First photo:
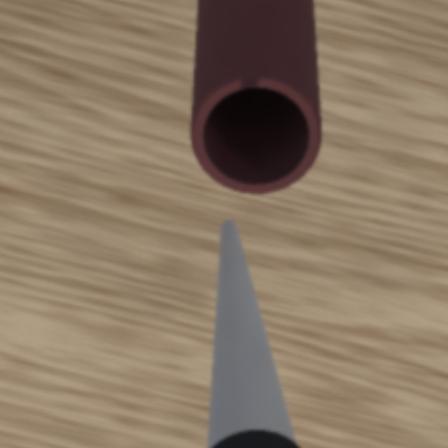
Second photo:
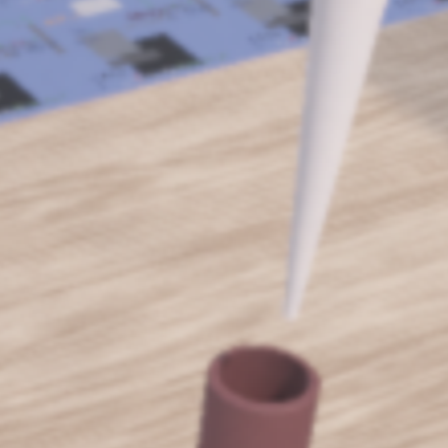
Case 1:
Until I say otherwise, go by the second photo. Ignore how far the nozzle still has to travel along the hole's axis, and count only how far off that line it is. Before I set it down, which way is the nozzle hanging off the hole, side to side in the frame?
Right

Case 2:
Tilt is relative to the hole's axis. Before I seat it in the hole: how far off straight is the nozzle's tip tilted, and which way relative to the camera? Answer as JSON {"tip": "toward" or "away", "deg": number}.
{"tip": "toward", "deg": 3.3}

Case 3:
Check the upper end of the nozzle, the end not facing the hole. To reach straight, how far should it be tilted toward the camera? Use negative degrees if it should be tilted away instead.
3.3°

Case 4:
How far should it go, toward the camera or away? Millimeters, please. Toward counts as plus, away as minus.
-5 mm

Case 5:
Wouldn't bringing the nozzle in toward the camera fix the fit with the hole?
No
